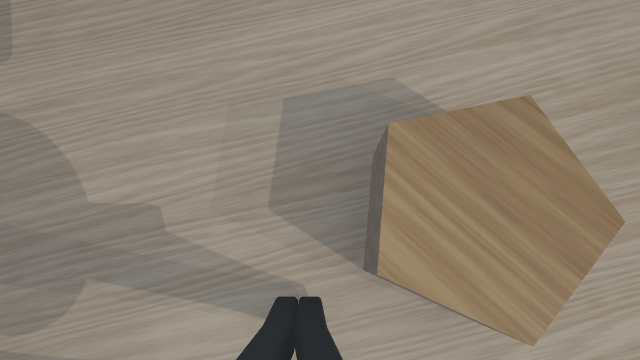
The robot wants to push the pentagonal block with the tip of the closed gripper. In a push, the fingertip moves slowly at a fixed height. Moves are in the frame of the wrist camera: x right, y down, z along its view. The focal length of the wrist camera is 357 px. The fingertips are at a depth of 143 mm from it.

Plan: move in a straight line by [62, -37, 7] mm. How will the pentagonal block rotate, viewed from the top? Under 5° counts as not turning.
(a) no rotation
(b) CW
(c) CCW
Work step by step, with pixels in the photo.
The push goes from [298, 311] to [447, 218].
In the photo, it goes mostly right.
The center of mass is at [466, 214]. Projected to the push's height, it's at [452, 218].
The push's line passes through the center of mass.
Pushing right, through the center of mass, slides it with almost no turn.
Answer: a
